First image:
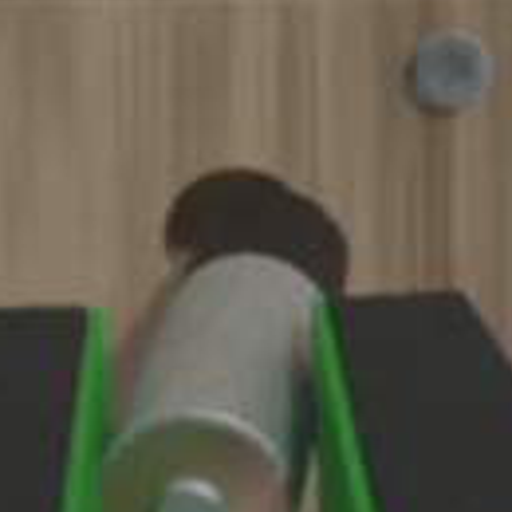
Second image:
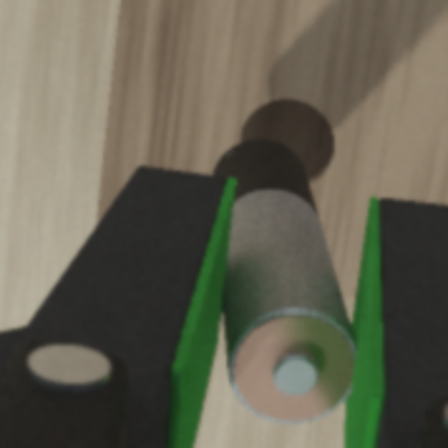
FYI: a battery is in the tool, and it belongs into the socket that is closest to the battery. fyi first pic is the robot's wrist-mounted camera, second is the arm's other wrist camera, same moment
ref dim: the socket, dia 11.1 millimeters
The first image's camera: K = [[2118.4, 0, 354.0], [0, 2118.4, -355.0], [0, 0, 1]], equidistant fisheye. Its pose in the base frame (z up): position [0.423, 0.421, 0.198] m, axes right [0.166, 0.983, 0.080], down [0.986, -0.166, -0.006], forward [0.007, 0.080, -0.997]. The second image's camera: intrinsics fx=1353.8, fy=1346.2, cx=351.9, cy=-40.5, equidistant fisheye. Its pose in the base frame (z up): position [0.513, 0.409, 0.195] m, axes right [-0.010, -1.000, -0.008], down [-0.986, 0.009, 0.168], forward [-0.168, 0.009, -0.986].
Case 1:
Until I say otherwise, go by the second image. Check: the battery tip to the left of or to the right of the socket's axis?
Left

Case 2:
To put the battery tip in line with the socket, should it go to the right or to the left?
Right

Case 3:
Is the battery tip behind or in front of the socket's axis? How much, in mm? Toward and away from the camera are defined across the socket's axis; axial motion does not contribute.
1.6 mm behind

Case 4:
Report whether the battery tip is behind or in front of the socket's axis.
Behind

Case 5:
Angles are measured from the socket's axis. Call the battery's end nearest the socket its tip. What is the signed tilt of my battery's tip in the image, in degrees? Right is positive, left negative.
-8°

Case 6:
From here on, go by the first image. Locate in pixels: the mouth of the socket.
(237, 238)

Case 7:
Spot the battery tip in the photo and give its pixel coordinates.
(274, 259)

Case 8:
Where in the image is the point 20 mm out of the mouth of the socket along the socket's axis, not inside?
(245, 320)

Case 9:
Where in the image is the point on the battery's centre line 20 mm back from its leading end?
(243, 352)

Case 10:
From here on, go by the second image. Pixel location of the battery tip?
(259, 182)

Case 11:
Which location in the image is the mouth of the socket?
(287, 144)

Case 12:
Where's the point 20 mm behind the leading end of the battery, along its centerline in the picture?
(272, 253)

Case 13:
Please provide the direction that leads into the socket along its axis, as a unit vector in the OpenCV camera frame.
[0.01, -0.17, 0.99]

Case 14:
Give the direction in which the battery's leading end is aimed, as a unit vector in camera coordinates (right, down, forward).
[-0.13, -0.18, 0.98]

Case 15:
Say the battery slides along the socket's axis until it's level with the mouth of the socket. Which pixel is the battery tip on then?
(265, 153)

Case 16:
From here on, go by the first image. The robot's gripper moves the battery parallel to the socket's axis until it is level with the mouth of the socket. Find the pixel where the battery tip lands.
(268, 219)

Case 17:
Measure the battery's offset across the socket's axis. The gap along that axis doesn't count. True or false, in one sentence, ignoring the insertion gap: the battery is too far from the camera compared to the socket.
False, it is not too far from the camera.

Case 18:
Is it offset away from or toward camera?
Toward
